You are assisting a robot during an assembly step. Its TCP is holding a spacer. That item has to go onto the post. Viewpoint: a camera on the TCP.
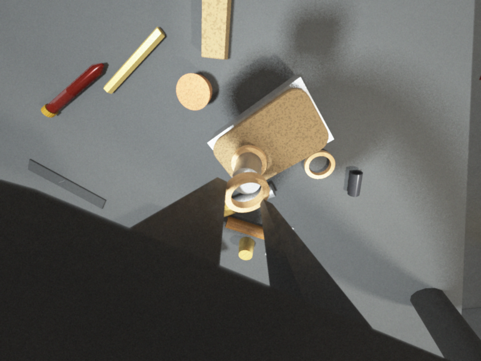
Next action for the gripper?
Tilt the spacer's tail end 20° to the left and 8° toward the viewer, pivoting on its leading end. Shift the spacer 0.5 mm to the left and 1.2 mm away from the viewer. Then slide it straight on.
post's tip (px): (245, 181)
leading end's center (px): (245, 189)
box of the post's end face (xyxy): [231, 168, 260, 194]
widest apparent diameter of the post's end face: 30 px
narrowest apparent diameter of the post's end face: 26 px
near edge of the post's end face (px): (248, 168)
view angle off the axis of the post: 29°
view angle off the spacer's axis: 44°
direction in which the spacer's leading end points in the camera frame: [-0.22, -0.62, 0.75]
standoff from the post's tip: 12.7 mm
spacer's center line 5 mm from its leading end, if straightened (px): (244, 193)
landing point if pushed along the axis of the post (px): (246, 180)
